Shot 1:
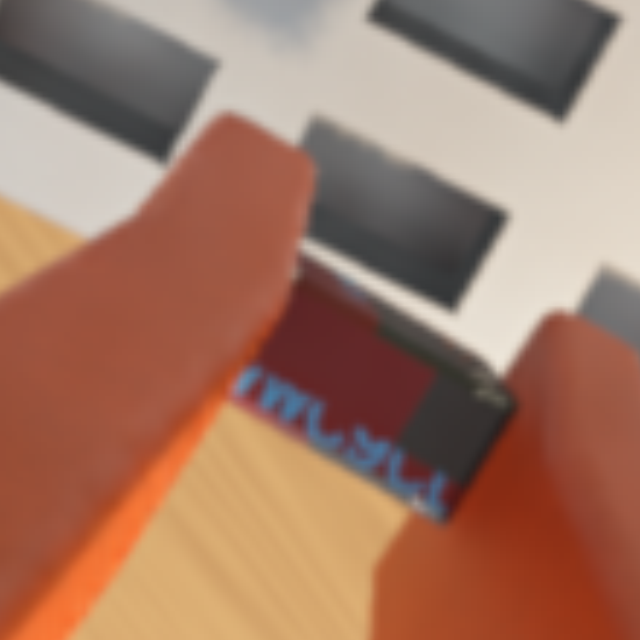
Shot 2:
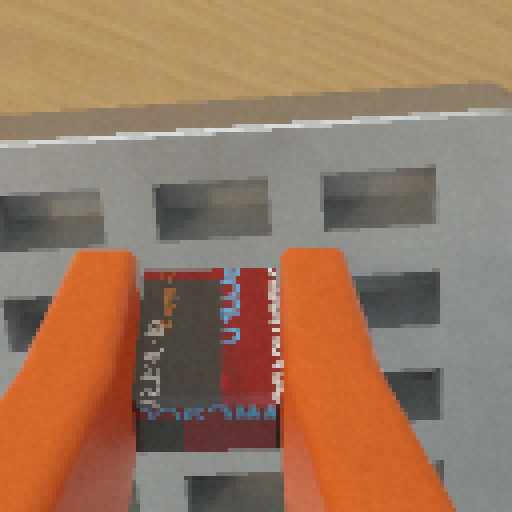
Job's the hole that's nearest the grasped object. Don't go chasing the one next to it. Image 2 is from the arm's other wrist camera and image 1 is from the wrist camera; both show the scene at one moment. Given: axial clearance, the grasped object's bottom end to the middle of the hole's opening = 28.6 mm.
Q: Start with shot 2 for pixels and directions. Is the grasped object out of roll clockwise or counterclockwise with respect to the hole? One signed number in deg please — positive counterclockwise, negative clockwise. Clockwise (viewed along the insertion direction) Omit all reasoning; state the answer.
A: -3
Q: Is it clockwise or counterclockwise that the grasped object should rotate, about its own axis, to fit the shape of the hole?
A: counterclockwise
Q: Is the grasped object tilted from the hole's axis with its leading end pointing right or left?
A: left
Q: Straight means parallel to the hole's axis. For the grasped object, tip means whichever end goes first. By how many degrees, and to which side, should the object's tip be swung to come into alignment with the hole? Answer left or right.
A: 2 degrees, right
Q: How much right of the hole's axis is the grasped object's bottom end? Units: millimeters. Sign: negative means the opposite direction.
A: 0.6
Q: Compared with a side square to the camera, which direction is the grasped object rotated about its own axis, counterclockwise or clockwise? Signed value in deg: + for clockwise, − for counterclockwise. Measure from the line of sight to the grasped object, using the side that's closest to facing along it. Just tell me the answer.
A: -2
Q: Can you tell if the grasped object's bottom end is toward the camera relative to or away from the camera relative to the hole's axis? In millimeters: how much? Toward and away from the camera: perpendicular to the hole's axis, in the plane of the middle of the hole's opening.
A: toward, 2.4 mm
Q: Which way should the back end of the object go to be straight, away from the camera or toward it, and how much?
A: Toward the camera, 12 degrees.
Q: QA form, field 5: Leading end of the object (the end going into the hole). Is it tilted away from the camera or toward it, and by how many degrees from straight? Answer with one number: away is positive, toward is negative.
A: -12°
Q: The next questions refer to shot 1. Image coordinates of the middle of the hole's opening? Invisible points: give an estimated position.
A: (385, 214)
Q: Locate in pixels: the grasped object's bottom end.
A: (346, 349)
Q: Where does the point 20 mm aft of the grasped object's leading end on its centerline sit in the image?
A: (364, 392)
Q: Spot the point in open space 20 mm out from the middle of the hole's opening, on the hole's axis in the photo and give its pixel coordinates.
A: (377, 290)
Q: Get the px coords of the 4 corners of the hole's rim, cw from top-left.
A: (315, 110), (513, 213), (454, 316), (258, 215)
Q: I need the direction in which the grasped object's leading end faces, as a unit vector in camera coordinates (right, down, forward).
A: [-0.10, -0.13, 0.99]
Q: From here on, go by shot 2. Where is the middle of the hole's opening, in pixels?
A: (212, 210)
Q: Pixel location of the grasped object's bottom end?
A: (210, 290)
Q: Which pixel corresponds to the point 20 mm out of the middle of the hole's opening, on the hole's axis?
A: (207, 274)
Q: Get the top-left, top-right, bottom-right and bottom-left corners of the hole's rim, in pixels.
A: (152, 185), (267, 177), (271, 234), (158, 242)
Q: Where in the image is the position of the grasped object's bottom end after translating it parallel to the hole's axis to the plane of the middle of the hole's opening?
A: (217, 196)
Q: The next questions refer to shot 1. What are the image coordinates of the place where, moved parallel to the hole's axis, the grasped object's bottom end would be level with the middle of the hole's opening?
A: (361, 233)
